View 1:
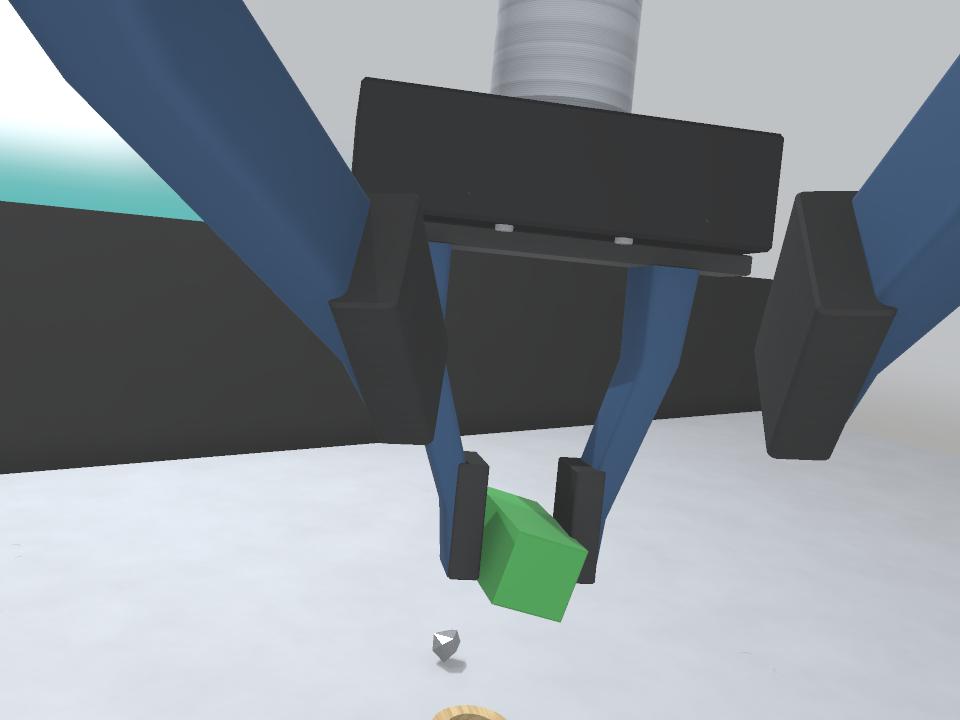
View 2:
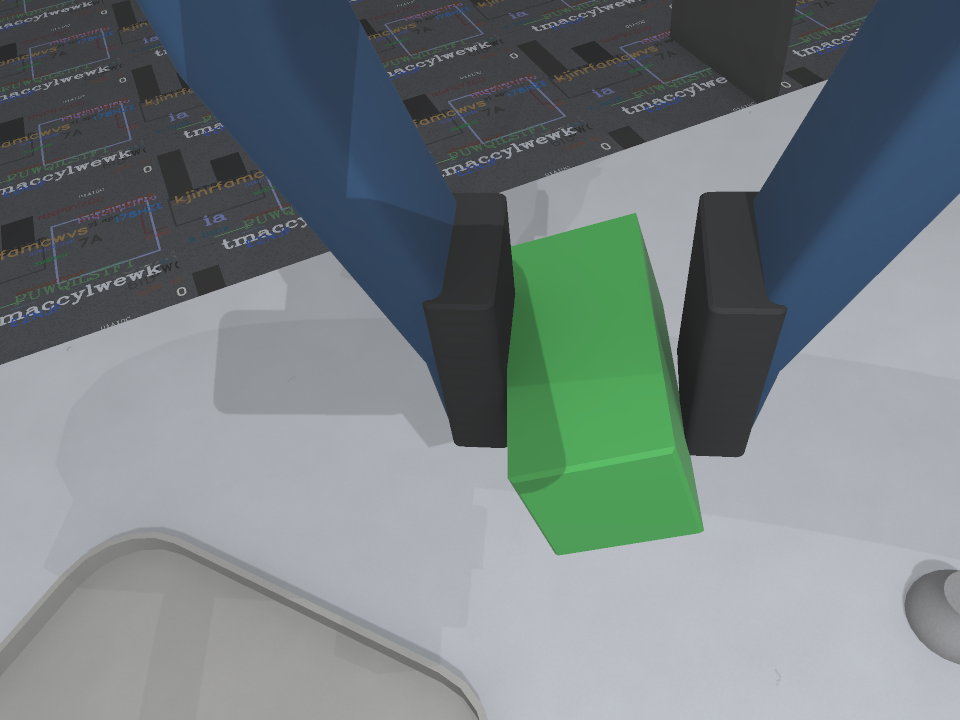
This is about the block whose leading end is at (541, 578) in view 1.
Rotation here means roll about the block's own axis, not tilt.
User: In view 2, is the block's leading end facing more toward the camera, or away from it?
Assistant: Away
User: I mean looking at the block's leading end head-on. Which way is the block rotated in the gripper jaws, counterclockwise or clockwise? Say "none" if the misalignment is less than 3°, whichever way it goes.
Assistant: Clockwise
